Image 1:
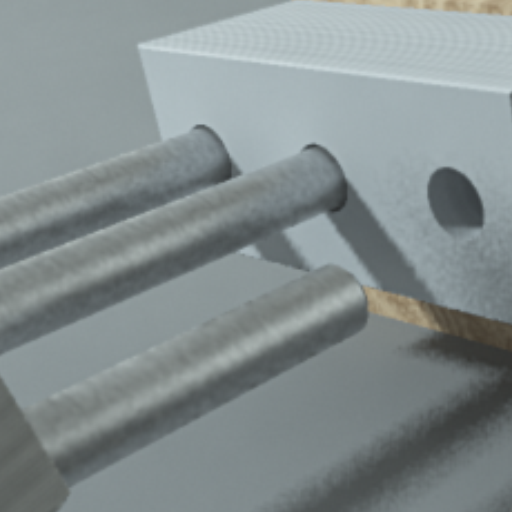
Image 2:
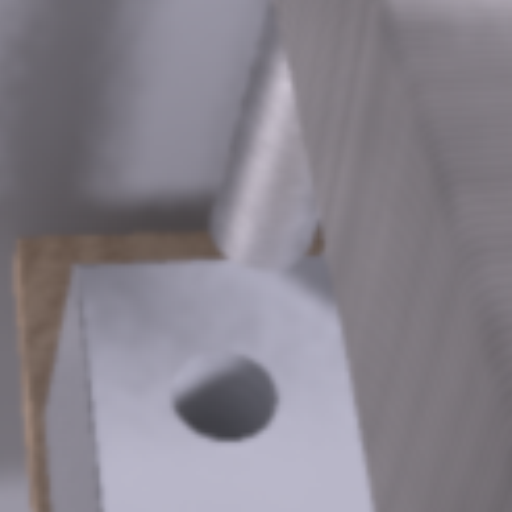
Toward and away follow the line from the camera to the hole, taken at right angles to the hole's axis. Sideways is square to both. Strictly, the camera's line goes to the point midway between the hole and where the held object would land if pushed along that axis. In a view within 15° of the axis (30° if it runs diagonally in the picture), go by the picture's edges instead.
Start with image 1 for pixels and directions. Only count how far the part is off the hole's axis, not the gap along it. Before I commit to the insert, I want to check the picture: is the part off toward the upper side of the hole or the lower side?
It's off toward the lower side in the picture.
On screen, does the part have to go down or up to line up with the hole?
Up
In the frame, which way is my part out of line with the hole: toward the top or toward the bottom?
bottom
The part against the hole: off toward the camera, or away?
away
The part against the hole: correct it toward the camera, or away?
toward the camera
